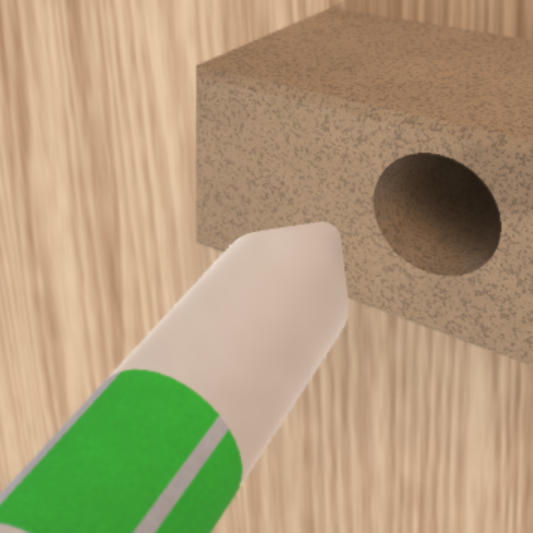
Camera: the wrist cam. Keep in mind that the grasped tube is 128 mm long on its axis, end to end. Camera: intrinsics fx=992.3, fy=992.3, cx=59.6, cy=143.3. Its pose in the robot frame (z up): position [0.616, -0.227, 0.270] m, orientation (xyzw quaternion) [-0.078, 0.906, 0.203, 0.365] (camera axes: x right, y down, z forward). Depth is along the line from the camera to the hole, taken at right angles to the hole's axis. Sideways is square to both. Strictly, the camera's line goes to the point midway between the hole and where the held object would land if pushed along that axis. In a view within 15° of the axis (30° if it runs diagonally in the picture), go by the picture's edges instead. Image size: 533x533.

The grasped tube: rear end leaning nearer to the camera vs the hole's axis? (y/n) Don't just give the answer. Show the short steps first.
If it were straight, the grasped tube would be seen about 39° from end-on
It's seen about 35° from end-on
Its rear end leans 39 - 35 = 4° nearer to the camera, so its tip points further from the camera
So: yes
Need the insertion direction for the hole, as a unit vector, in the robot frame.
[0.00, 0.00, -1.00]
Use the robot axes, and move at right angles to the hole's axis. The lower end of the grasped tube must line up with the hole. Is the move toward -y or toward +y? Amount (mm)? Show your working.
Move toward the bottom of the picture ≈ 8.9 mm, along [-0.80, 0.60, 0.00]
Move further from the camera ≈ -13.0 mm, along [0.60, 0.80, 0.00]
y: 8.9 × 0.6 + -13.0 × 0.8 = -5.1 mm
So: -y, 5.1 mm
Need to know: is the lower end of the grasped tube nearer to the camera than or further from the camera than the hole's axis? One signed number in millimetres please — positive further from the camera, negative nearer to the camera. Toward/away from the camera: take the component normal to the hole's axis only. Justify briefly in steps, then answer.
Tip at (325, 235), hole at (434, 215)
Gap along the axis ≈ 12.2 mm
Pushed straight in, it lands at (357, 212)
Its miss has a component of 57.2 px further from the camera
Scale that way ≈ 4.38 px/mm
Offset = 57.2 / 4.38 = 13.1 mm
So: 13.1
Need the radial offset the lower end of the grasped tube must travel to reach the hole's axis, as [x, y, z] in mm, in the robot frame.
[-14.9, -5.2, 0.0]
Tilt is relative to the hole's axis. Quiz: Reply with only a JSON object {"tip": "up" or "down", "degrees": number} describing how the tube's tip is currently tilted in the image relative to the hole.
{"tip": "up", "degrees": 9}
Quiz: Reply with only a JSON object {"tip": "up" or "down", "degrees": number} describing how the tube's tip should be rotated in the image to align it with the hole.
{"tip": "down", "degrees": 9}
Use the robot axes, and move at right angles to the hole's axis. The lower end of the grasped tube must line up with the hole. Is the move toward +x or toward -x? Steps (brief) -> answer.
Move toward the bottom of the picture ≈ 8.9 mm, along [-0.80, 0.60, 0.00]
Move further from the camera ≈ -13.0 mm, along [0.60, 0.80, 0.00]
x: 8.9 × -0.8 + -13.0 × 0.6 = -14.9 mm
So: -x
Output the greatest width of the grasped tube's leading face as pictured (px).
32 px
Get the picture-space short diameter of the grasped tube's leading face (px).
25 px
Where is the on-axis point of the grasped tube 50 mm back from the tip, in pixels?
(207, 386)
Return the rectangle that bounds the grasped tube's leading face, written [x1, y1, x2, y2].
[310, 221, 340, 249]
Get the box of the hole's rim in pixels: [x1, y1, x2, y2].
[373, 153, 501, 276]
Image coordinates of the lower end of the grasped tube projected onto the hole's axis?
(403, 239)
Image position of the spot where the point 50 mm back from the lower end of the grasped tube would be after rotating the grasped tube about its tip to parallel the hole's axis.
(159, 354)
